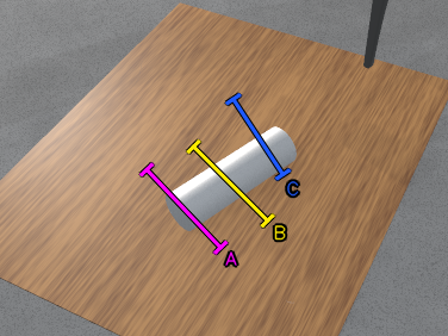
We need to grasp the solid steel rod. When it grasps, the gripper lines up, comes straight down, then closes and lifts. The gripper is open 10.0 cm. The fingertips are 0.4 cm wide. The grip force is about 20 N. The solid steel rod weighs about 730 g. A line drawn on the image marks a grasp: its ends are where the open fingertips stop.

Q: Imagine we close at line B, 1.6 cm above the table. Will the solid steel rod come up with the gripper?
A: Yes.
